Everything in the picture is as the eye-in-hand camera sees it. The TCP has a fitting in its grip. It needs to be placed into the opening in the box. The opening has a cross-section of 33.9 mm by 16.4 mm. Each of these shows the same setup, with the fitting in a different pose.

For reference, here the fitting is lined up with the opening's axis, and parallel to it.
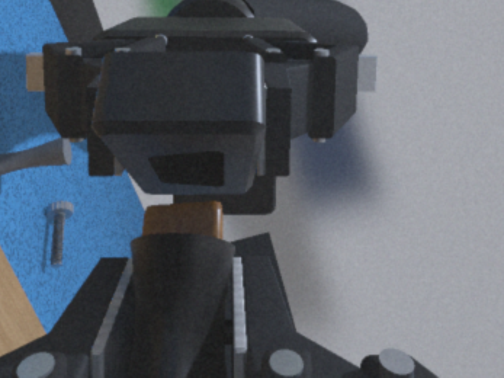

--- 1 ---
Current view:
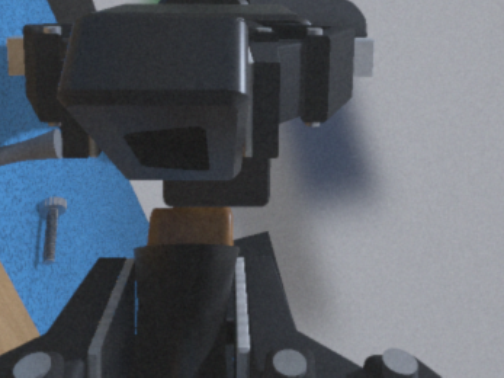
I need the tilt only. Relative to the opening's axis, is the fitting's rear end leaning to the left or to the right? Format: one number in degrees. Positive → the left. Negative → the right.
0

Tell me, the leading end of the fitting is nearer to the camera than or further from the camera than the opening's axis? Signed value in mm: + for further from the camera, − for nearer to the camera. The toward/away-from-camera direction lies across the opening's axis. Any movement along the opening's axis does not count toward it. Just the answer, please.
+8

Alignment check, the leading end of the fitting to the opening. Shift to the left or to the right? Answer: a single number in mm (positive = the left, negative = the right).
+4

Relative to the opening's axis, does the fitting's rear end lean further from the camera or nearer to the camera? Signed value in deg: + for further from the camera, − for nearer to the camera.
+3
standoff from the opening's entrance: 11 mm

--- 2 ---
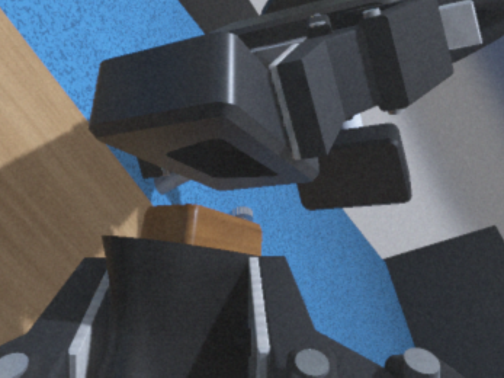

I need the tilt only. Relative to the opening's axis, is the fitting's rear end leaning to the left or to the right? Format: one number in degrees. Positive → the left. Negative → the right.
+5

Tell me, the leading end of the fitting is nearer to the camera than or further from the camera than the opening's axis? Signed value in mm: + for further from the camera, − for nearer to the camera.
+2

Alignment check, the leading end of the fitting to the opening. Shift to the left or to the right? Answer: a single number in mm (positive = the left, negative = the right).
-4

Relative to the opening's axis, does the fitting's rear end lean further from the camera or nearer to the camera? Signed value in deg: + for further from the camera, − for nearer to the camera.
+3
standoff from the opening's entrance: 11 mm

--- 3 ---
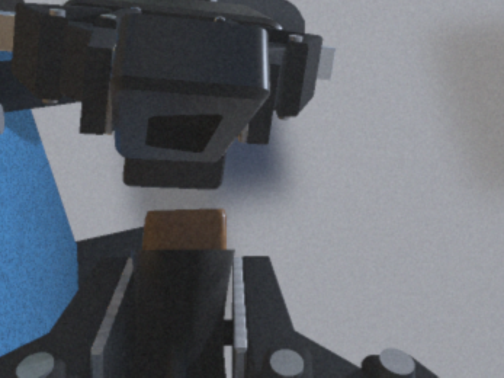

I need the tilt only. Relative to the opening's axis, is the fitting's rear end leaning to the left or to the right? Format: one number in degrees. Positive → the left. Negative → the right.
-1

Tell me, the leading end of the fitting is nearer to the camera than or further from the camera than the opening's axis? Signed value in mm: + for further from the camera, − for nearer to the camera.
-4

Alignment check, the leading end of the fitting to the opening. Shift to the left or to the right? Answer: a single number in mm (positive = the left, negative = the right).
+2

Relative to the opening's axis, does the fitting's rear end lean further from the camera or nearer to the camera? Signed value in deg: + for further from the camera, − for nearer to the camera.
+3
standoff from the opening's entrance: 19 mm

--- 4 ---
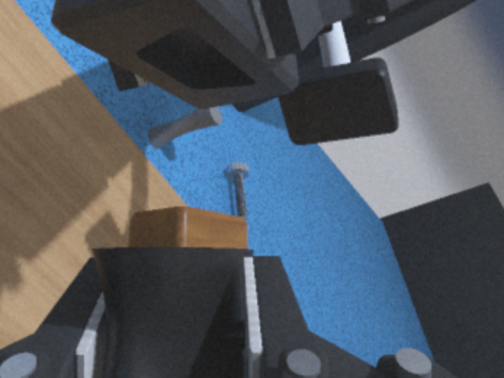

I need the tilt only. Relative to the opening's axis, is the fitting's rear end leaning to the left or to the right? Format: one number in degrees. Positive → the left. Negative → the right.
0

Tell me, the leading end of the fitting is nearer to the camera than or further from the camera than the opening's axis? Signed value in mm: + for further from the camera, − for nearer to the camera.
+14

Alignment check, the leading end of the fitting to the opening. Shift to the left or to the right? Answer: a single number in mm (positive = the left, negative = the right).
-1

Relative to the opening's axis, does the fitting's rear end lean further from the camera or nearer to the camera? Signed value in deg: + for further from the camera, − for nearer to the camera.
0
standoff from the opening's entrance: 30 mm

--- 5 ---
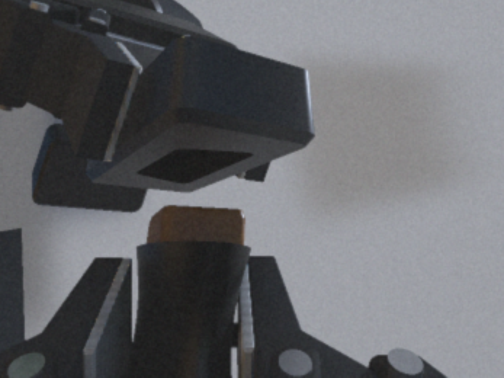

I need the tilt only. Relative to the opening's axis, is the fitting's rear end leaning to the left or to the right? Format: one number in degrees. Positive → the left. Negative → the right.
+3

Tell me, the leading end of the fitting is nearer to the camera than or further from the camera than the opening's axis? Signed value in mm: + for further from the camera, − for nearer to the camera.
+1

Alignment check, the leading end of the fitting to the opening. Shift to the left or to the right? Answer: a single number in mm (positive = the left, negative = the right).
+1

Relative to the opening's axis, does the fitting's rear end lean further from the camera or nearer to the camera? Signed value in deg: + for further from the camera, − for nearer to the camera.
+2
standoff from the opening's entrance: 10 mm

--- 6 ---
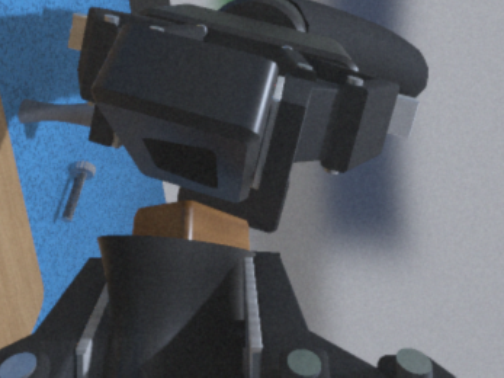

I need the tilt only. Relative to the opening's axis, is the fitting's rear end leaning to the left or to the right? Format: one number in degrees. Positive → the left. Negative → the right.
-16

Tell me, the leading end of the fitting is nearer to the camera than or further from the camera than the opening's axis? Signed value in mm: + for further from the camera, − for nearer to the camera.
+3

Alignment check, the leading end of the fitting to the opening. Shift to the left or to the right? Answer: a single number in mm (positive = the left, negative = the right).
+6
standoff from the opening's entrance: 9 mm

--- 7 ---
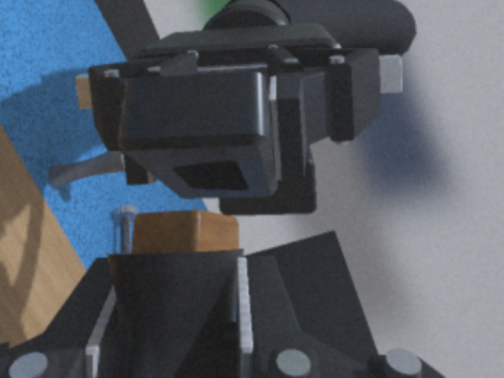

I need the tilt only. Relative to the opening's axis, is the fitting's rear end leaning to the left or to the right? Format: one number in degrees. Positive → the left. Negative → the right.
-1

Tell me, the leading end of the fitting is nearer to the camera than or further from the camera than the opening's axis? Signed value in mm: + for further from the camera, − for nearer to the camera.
-14

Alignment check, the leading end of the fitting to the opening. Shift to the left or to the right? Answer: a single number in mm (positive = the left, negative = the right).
-5

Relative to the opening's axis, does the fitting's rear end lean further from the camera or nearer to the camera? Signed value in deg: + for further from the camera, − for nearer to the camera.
+5
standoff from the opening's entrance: 11 mm
